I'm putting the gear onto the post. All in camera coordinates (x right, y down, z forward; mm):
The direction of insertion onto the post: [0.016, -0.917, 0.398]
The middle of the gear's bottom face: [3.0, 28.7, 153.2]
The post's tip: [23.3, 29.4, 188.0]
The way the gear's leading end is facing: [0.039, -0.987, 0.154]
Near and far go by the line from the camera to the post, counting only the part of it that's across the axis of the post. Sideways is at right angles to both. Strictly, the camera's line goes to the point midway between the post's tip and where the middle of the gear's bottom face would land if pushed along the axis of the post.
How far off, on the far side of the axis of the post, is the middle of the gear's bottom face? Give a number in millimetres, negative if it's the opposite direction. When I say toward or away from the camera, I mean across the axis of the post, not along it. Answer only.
-33.6

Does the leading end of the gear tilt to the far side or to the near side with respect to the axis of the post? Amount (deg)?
near side, 14.4°

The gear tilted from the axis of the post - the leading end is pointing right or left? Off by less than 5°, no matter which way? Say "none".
none

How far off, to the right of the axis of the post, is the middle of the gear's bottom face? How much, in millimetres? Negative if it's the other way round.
-17.7
